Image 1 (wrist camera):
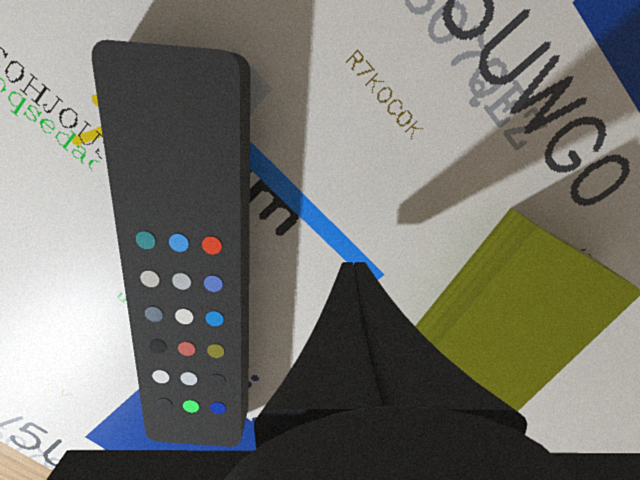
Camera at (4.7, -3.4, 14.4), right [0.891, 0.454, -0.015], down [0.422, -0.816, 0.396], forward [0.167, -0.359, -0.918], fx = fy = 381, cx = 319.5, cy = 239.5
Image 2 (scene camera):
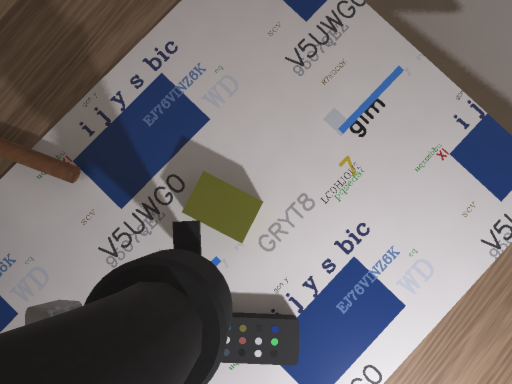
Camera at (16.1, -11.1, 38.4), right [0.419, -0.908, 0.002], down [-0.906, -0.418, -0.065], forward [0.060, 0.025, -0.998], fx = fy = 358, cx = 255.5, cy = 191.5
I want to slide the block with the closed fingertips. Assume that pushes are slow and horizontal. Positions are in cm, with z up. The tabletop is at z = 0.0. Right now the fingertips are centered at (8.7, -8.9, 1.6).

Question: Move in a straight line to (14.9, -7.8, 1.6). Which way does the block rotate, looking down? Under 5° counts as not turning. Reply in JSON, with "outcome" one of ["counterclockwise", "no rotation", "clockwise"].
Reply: {"outcome": "no rotation"}

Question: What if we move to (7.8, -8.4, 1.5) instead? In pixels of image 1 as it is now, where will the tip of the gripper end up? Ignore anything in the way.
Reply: (340, 248)

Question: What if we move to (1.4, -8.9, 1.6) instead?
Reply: (168, 184)

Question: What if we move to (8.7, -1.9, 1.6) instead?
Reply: (463, 92)

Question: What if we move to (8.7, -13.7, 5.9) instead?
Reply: (289, 452)

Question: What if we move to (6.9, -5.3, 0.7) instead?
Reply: (356, 159)
